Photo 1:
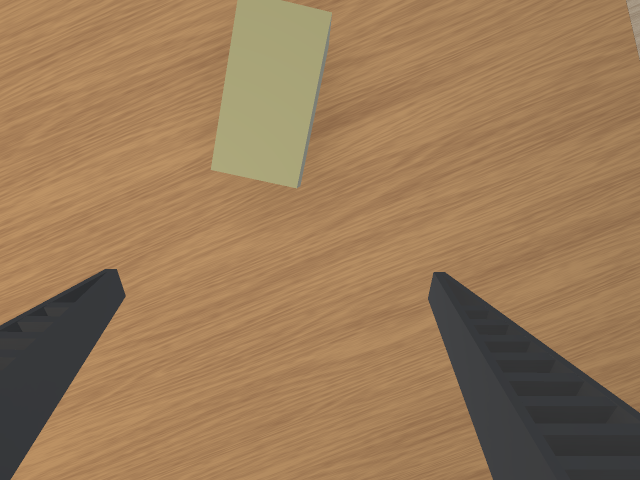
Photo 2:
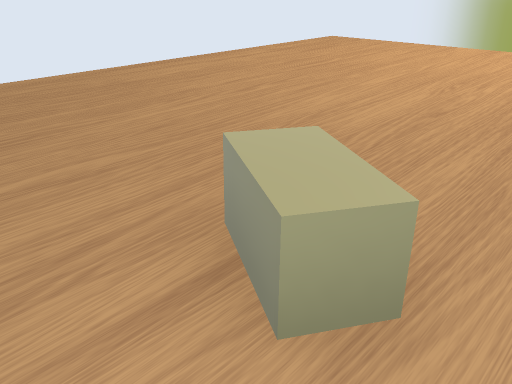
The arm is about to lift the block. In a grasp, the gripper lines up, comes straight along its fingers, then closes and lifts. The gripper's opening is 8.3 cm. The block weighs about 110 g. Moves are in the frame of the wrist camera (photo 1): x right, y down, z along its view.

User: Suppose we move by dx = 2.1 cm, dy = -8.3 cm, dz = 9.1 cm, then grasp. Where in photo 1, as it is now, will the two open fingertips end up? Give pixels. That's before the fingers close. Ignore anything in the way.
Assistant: (259, 104) and (416, 106)

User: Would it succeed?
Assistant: No.

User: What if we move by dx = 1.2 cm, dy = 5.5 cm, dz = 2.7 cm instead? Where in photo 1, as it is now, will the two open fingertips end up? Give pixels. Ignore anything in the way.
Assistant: (200, 433) and (440, 434)

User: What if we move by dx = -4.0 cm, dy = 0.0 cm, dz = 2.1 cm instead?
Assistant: (34, 275) and (289, 277)

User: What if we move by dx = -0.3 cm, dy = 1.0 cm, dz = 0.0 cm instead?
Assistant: (108, 320) and (417, 322)

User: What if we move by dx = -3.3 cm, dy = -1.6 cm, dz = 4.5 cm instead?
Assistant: (103, 229) and (313, 231)

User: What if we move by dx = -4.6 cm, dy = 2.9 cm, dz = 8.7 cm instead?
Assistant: (127, 318) and (289, 319)

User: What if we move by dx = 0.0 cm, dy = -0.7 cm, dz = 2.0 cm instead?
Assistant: (156, 254) and (411, 256)

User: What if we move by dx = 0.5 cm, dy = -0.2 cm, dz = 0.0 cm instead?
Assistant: (139, 275) and (448, 278)
